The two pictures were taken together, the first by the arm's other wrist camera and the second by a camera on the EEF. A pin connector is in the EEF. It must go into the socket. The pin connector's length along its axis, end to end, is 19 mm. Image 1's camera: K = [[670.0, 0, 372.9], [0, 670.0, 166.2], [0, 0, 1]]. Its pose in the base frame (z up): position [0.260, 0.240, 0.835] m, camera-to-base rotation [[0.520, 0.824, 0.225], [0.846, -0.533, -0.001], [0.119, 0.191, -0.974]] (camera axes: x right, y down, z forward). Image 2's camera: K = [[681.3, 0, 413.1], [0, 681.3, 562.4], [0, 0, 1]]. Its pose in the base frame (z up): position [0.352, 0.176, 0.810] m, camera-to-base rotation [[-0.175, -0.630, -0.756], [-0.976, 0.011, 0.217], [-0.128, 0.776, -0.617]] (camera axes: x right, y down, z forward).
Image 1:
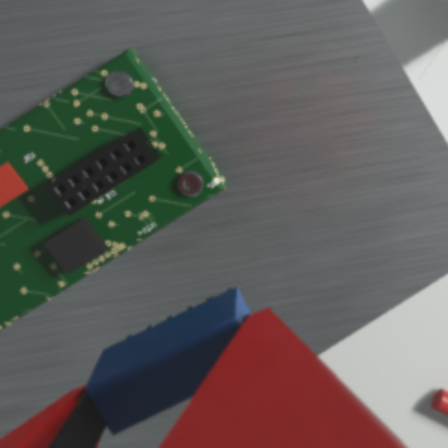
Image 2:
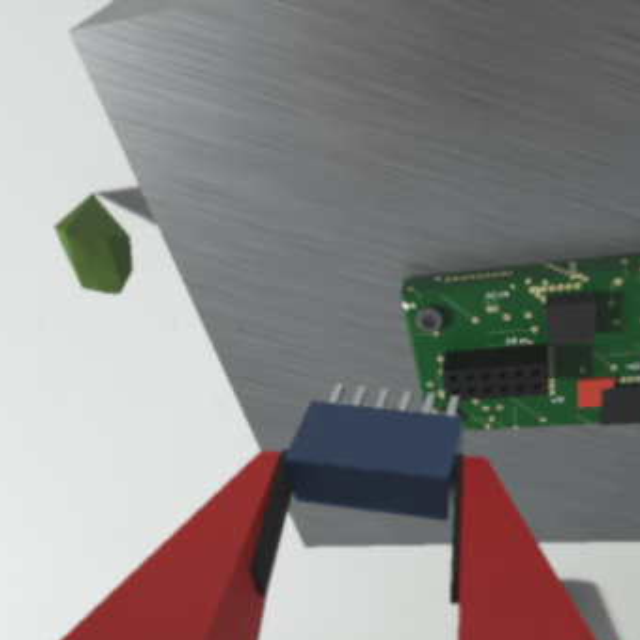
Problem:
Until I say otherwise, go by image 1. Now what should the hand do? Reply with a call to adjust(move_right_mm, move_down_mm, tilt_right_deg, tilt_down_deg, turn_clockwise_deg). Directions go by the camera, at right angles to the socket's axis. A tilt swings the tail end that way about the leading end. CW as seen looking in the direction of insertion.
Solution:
adjust(-22.8, -17.3, -4, 2, -9)
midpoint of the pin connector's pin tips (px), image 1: (186, 322)
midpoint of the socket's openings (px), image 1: (100, 174)
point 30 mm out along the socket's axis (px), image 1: (51, 210)
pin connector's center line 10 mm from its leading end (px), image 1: (180, 348)
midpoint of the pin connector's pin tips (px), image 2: (397, 402)
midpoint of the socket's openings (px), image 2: (495, 383)
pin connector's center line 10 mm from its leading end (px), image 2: (382, 446)
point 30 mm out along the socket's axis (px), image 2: (486, 482)
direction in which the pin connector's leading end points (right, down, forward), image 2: [0.20, -0.77, 0.61]
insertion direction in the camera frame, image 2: [0.13, -0.78, 0.62]
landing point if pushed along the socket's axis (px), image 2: (427, 268)
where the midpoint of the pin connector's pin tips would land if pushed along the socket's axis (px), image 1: (213, 248)
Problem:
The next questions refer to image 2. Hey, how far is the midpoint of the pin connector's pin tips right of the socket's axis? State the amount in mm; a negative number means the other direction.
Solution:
-16.7
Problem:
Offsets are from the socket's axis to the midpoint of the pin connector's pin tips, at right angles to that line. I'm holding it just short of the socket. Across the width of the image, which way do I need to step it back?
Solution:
To the right.
